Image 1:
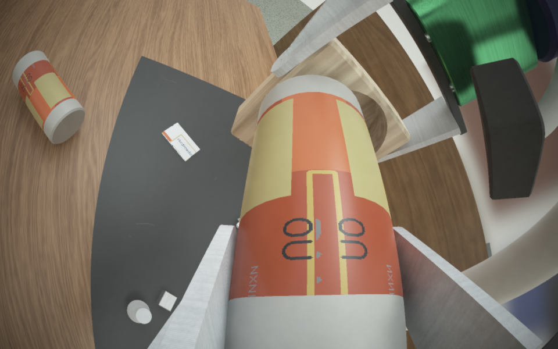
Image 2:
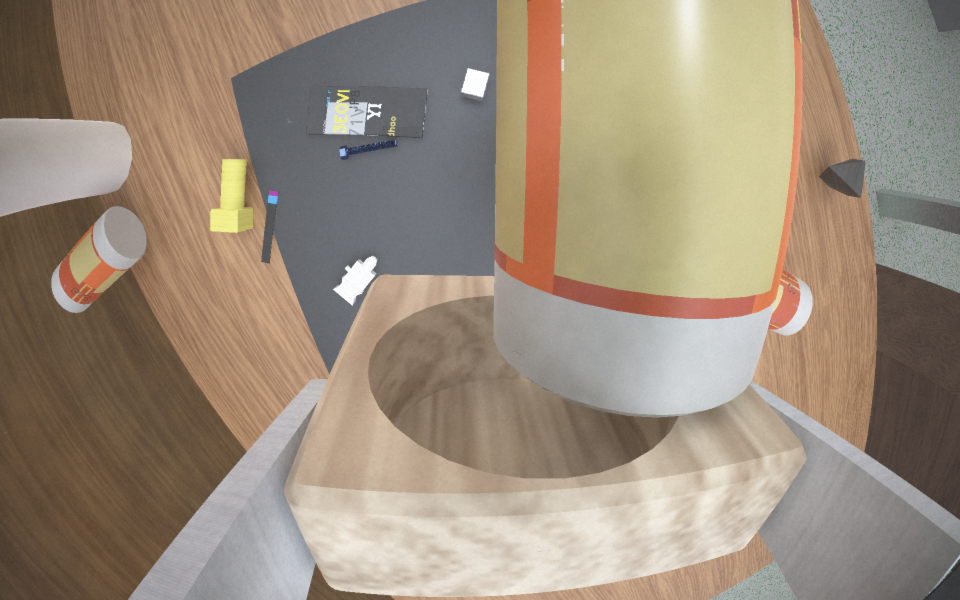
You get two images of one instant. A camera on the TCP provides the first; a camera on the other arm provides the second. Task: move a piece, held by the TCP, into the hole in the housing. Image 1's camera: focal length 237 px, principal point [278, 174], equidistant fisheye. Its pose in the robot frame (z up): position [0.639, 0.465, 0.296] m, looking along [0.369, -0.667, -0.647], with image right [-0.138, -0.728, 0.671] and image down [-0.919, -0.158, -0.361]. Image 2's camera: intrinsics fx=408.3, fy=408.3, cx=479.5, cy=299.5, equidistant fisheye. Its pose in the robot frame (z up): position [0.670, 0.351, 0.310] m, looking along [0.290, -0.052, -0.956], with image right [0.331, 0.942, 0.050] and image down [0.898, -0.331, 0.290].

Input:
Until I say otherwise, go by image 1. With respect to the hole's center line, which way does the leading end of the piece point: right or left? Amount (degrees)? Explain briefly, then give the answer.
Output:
Leading end at [310, 118]
50 mm back along its center line: [314, 194]
If it were straight, that would be at [315, 190]
The difference has a component of 2.3 px left
At about 2.46 px/mm, that's 2.3 / 2.46 = 0.9 mm
Its back end leans asin(0.9 / 50) = 1° that way, so its leading end points right
Answer: right, 1 degree
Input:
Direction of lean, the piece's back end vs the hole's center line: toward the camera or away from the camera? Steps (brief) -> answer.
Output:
If it were straight, the piece would be seen about 35° from end-on
It's seen about 38° from end-on
Its back end leans 38 - 35 = 3° away from the camera, so its leading end points toward the camera
Answer: away
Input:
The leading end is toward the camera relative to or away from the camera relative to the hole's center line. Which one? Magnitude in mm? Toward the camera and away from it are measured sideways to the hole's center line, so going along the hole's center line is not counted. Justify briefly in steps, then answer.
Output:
Image 1: leading end at [310, 118], hole at [338, 134]
Image 2: leading end at [625, 341], hole at [528, 358]
Let g be the gap along the axis, d the offset away from image 1's camera, and s the offset to the right in image 1
s ≈ -14.5 mm
In image 1 it looks -12.2 mm out along the axis: 0.64 g + 0.77 d + 0.06 s = -12.2
In image 2 it looks 20.1 mm across the axis (right is positive): -0.94 d - 0.35 s = 20.1
Solving: g = 1.5 mm, d = -16.0 mm
Answer: toward, 16.0 mm
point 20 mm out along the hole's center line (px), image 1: [343, 158]
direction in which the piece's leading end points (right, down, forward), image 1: [0.05, -0.78, 0.62]
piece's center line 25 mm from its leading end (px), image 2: [641, 224]
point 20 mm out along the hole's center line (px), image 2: [539, 260]
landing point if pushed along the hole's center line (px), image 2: [623, 348]
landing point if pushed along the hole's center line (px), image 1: [309, 116]
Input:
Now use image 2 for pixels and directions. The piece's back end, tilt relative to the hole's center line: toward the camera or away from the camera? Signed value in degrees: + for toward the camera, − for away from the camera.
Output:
-2
